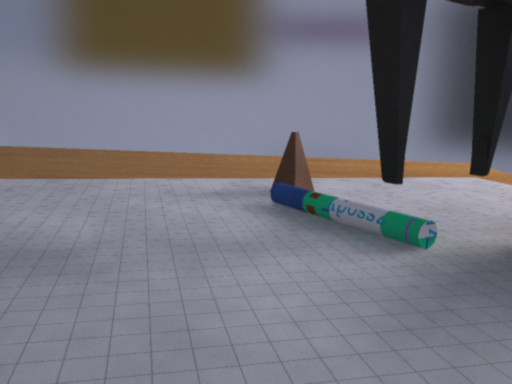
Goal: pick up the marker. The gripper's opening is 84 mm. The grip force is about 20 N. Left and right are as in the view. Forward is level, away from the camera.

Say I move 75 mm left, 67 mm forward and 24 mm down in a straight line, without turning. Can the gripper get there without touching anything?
Yes
